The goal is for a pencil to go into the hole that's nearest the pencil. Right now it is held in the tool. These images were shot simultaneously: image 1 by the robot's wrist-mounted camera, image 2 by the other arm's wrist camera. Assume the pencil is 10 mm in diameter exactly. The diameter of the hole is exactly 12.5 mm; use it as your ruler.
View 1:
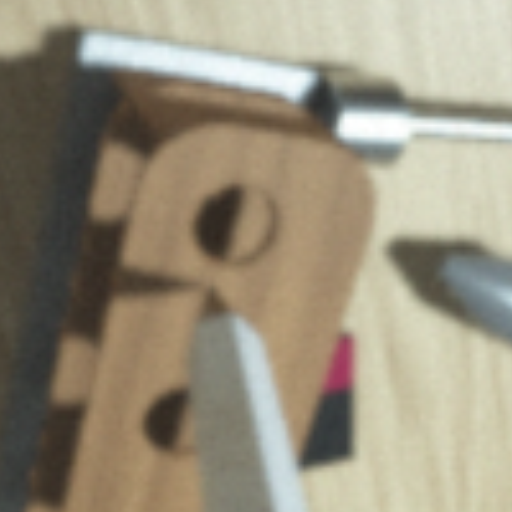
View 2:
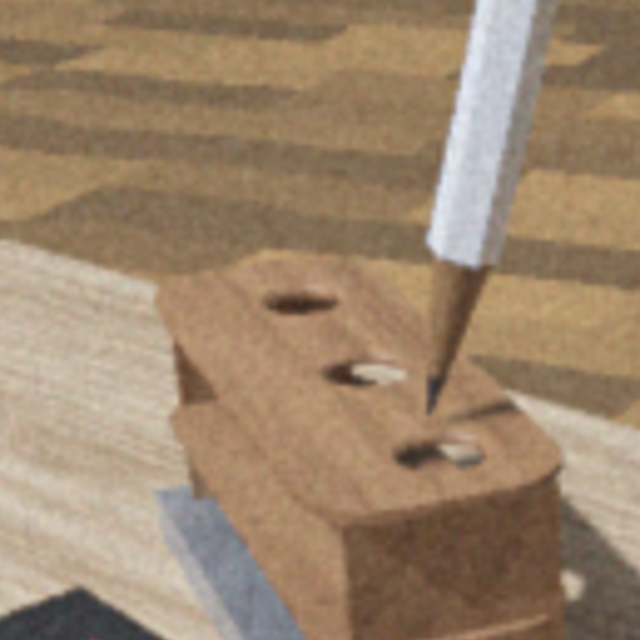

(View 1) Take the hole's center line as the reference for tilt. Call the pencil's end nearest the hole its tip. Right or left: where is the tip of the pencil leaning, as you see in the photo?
right
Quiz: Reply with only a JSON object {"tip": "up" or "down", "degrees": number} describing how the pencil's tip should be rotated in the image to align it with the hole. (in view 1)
{"tip": "up", "degrees": 7}
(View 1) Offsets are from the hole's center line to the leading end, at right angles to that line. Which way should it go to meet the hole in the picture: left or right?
Right
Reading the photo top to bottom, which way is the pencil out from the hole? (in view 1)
Toward the bottom
